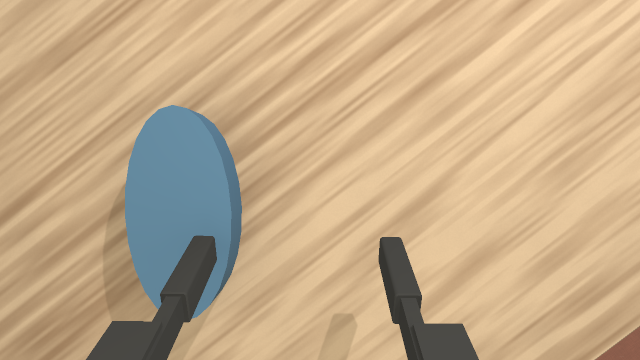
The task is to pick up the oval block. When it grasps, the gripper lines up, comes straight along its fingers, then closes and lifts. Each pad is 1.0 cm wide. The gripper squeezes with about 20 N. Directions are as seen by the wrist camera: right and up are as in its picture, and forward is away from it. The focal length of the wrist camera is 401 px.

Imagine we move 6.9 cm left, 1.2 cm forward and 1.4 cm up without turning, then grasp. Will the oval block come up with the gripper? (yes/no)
no

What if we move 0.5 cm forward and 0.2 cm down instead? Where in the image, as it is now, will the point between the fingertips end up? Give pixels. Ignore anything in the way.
(298, 251)

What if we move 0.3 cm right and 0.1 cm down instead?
(303, 251)

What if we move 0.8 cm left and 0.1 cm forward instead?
(279, 248)

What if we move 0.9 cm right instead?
(317, 249)

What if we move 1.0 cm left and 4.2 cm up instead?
(274, 153)

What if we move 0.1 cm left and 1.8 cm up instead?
(294, 208)

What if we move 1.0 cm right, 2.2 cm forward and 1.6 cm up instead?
(320, 208)
